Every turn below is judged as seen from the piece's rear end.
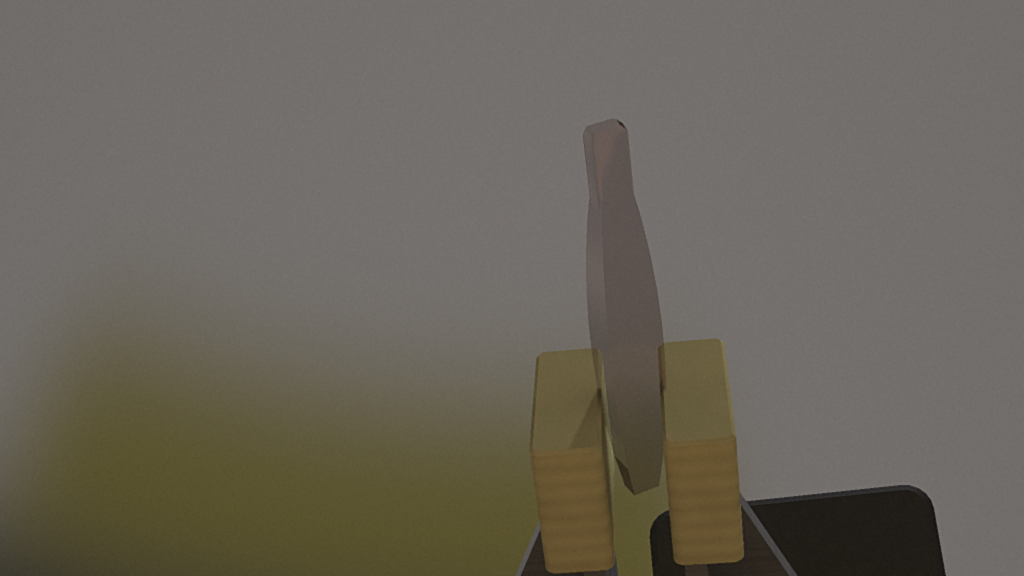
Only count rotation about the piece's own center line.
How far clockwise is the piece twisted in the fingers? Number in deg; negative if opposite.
27.8
